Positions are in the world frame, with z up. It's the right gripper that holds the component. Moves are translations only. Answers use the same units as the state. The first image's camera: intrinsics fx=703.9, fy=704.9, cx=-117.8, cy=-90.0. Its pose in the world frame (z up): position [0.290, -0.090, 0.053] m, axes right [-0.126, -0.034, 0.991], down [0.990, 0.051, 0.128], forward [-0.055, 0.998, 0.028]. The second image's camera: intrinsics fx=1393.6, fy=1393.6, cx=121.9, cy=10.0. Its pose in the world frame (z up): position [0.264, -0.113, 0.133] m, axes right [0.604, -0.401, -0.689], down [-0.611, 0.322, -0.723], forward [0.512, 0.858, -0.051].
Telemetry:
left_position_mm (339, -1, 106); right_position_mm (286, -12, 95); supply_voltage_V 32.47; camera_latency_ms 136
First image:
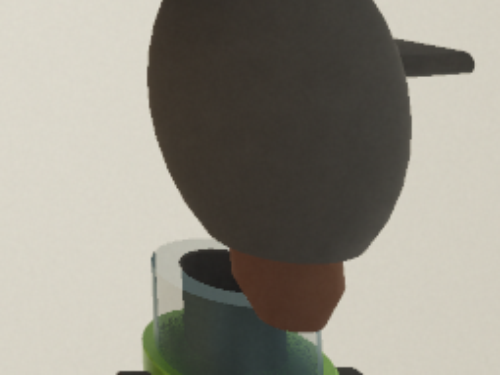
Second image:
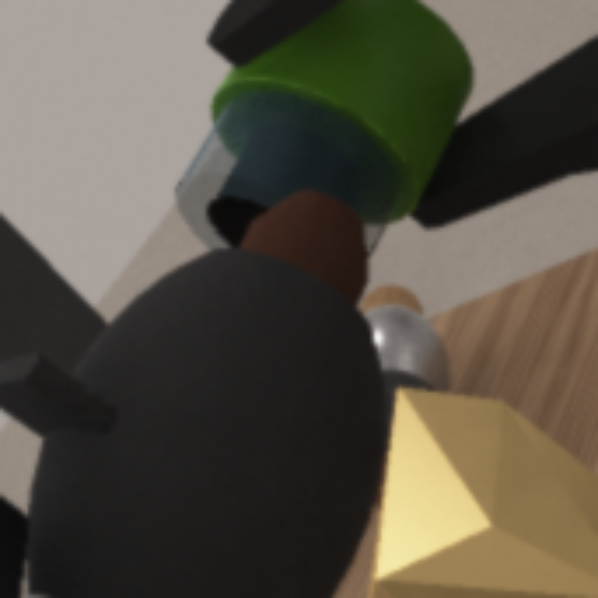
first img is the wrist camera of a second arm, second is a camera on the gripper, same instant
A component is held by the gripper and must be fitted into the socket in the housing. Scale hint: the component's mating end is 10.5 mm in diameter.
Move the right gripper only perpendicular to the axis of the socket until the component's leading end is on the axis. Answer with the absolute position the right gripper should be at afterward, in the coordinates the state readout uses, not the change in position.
(286, -1, 95)
